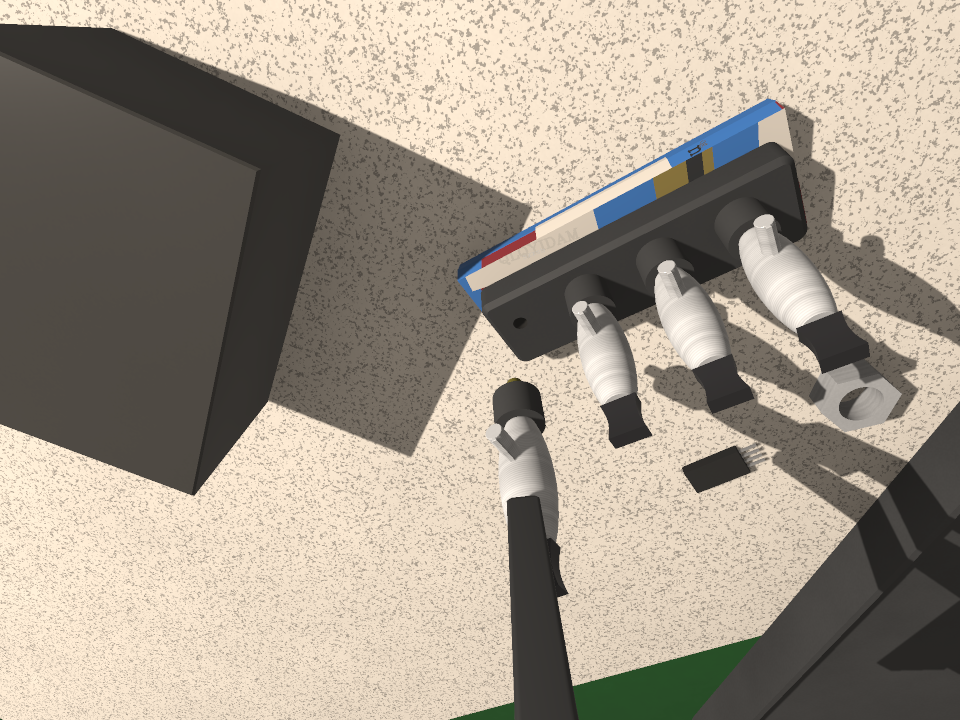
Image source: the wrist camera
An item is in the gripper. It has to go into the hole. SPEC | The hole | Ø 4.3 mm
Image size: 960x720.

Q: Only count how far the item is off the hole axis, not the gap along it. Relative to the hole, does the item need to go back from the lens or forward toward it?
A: Back from the lens, 1 mm.

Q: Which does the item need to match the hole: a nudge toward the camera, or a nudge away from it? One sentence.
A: It needs a nudge away from the camera.

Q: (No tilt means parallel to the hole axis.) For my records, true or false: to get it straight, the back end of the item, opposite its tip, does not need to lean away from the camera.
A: False

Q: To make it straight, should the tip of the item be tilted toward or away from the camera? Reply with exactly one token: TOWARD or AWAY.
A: TOWARD

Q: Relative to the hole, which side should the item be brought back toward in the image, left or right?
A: Right

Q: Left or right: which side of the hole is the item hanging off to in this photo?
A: left

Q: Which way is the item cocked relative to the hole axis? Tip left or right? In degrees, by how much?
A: 0.5° left
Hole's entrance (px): [520, 323]
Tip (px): [514, 383]
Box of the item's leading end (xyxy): [506, 377, 522, 388]
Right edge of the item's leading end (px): [522, 382]
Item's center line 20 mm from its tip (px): [522, 441]
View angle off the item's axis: 43.6°
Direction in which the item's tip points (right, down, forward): [-0.04, -0.65, 0.76]
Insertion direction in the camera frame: [-0.04, -0.70, 0.72]
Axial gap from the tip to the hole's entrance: 24 mm
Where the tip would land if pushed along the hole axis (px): [507, 323]
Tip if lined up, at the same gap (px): [529, 382]
